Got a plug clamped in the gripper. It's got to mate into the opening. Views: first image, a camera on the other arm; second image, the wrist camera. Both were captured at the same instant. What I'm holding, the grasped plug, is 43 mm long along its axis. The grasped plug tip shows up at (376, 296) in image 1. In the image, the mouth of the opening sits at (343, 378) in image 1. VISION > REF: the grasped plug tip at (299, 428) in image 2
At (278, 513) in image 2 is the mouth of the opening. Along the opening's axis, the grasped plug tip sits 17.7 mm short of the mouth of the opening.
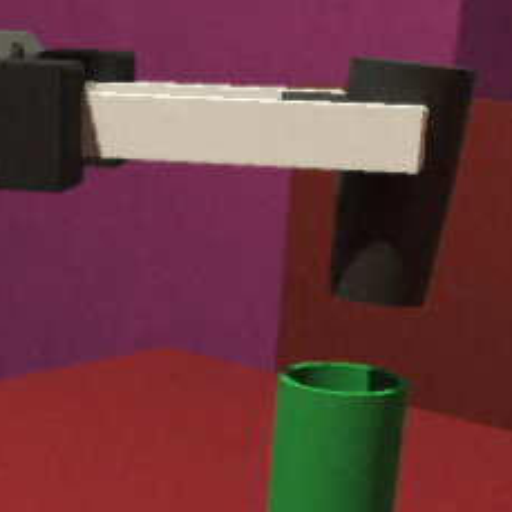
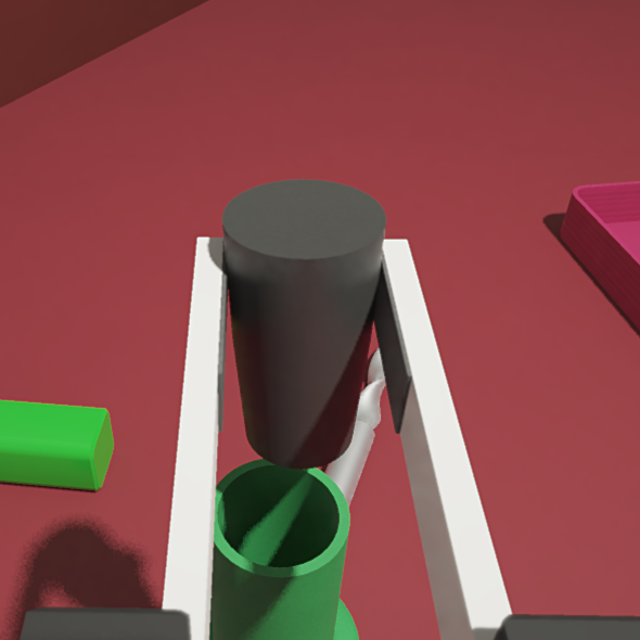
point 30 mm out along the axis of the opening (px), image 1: (358, 229)
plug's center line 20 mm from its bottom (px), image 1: (392, 192)
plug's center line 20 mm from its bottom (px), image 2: (300, 341)
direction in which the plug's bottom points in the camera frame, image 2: [0.03, 0.81, 0.58]
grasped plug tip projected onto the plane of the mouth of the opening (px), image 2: (294, 490)
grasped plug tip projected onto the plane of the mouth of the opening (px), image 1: (366, 384)
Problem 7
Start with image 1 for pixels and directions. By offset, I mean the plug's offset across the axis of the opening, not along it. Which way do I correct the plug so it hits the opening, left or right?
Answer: left
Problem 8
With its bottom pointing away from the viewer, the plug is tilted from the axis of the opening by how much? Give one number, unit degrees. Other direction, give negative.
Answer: -1.3
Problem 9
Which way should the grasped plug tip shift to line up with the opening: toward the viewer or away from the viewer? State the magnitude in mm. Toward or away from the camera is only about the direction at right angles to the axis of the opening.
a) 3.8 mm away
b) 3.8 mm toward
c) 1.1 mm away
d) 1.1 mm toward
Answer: a
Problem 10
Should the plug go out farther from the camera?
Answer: Yes
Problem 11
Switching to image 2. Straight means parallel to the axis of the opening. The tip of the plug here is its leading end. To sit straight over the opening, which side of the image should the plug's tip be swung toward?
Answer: Left
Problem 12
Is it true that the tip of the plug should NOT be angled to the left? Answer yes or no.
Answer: no
